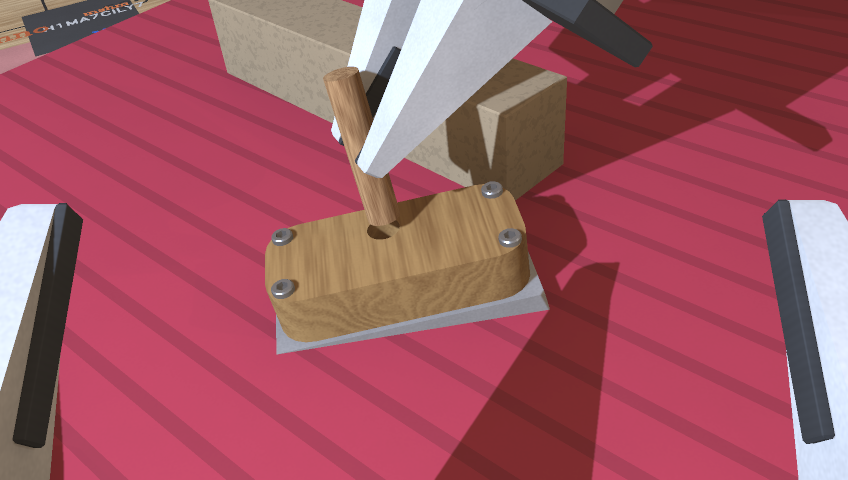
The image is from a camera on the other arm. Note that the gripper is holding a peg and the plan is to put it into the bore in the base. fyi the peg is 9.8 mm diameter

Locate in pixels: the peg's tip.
(384, 216)

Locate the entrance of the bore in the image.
(383, 228)

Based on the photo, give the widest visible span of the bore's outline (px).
33

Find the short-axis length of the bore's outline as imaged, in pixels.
21

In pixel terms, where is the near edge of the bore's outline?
(385, 238)

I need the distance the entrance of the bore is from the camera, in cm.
23.2 cm

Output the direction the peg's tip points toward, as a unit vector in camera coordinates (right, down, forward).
[0.23, 0.83, 0.51]

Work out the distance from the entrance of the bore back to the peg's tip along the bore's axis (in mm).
4

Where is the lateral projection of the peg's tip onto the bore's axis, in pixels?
(380, 217)

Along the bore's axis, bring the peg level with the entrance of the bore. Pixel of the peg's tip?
(387, 228)

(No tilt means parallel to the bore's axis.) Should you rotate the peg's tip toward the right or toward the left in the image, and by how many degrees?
Toward the left, 2.4°

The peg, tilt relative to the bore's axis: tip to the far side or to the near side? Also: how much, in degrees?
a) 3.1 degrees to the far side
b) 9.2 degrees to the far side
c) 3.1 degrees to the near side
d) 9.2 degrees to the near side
d

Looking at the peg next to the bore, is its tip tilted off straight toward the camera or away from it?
Its tip is tilted off toward the camera.
